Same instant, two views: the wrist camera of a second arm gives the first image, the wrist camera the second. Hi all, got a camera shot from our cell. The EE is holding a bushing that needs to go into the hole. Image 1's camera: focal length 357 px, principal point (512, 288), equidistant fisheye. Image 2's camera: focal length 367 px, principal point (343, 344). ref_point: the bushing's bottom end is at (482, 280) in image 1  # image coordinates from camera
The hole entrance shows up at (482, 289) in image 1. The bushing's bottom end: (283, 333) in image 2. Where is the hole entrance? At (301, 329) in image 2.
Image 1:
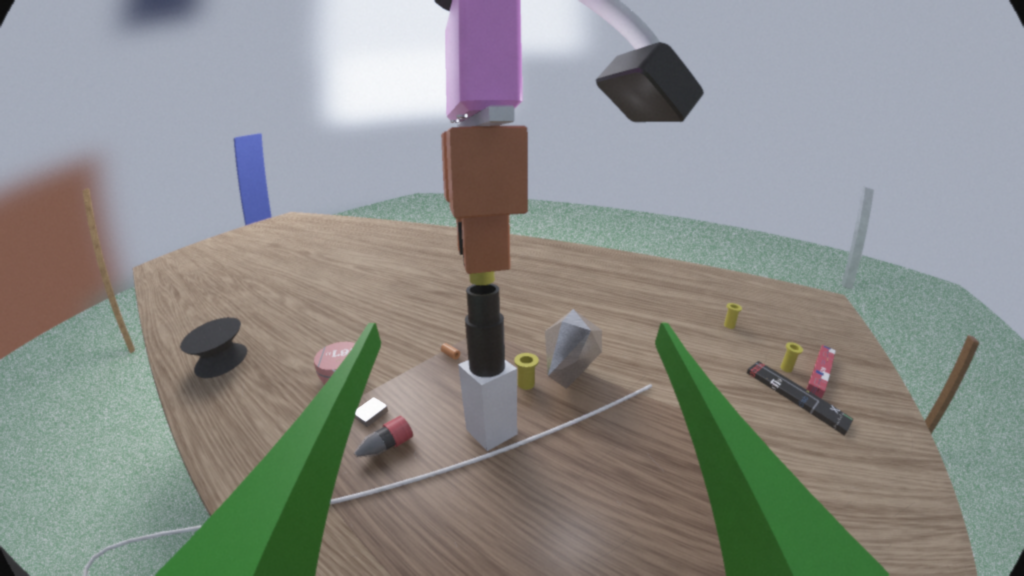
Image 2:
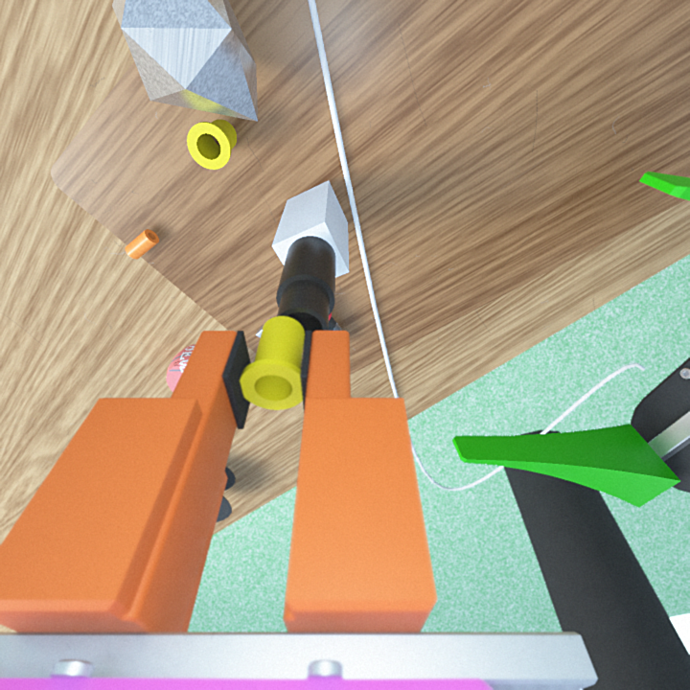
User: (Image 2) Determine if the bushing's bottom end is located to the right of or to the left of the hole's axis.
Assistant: Left

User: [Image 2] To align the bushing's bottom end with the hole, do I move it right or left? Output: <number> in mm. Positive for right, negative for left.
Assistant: 5.7
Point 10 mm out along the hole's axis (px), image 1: (481, 271)
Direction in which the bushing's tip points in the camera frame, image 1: [0.01, 0.91, 0.41]
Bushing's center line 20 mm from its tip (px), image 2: (275, 376)
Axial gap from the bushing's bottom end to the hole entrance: 2.9 mm
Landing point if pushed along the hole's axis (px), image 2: (284, 327)
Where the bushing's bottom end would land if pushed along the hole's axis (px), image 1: (482, 285)
